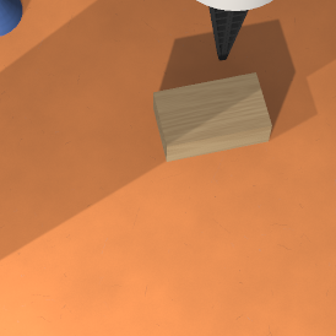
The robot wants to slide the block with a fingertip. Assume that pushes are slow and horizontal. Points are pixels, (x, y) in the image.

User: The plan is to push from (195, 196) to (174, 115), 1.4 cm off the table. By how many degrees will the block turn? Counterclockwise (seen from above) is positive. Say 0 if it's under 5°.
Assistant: -33
